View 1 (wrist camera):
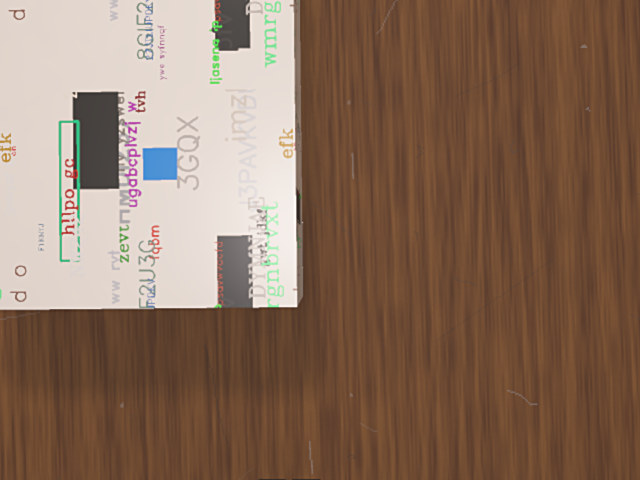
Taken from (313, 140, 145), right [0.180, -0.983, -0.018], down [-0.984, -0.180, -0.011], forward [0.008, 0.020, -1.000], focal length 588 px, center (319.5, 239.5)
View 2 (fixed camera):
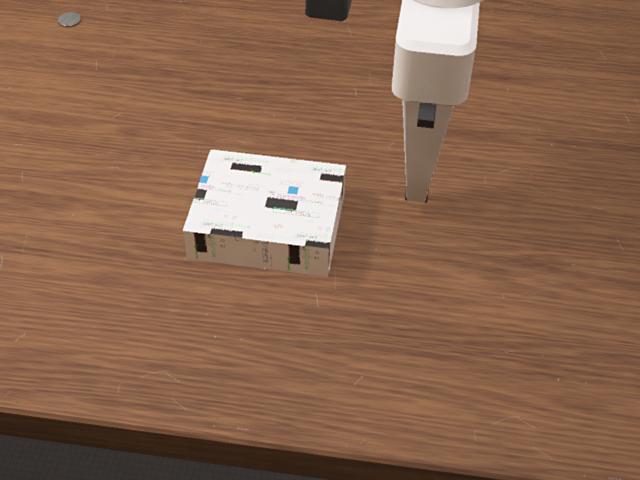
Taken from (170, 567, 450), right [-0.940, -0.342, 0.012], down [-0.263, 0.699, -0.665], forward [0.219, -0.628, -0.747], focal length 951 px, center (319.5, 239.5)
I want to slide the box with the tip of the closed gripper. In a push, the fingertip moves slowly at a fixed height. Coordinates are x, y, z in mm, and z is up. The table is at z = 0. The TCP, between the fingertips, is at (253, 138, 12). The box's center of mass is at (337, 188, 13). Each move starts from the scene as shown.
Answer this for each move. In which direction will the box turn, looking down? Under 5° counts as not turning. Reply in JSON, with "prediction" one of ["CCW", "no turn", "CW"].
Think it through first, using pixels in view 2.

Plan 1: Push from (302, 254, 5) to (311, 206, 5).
Center of mass: (267, 211)
Path: (280, 313) to (295, 251)
Looking along the push, its line passes 22 mm right of the center of mass.
Pushing on the right turns it counterclockwise.
Answer: {"prediction": "CCW"}

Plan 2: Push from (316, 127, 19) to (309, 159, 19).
Center of mass: (267, 211)
Path: (331, 150) to (324, 184)
Looking along the push, its line passes 32 mm left of the center of mass.
Pushing on the left turns it clockwise.
Answer: {"prediction": "CW"}

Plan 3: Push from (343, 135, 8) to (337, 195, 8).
Center of mass: (267, 211)
Path: (289, 160) to (263, 223)
Looking along the push, its line passes 1 mm right of the center of mass.
That leaves almost no lever to turn it.
Answer: {"prediction": "no turn"}

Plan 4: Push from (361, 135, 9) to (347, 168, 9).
Center of mass: (267, 211)
Path: (264, 152) to (264, 190)
Looking along the push, its line passes 2 mm right of the center of mass.
That leaves almost no lever to turn it.
Answer: {"prediction": "no turn"}

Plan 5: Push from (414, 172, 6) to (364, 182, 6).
Center of mass: (267, 211)
Path: (169, 172) to (233, 201)
The line of the push goes through the center of mass.
That leaves almost no lever to turn it.
Answer: {"prediction": "no turn"}

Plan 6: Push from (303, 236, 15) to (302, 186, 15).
Center of mass: (267, 211)
Path: (290, 278) to (320, 221)
Looking along the push, its line passes 34 mm right of the center of mass.
Pushing on the right turns it counterclockwise.
Answer: {"prediction": "CCW"}
